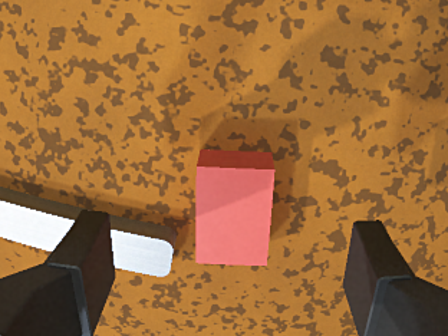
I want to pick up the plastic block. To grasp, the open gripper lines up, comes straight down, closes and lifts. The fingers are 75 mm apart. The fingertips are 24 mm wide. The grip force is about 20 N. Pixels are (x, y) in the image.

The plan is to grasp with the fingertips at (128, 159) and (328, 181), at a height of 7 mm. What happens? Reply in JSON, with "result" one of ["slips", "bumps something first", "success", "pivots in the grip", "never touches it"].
{"result": "success"}
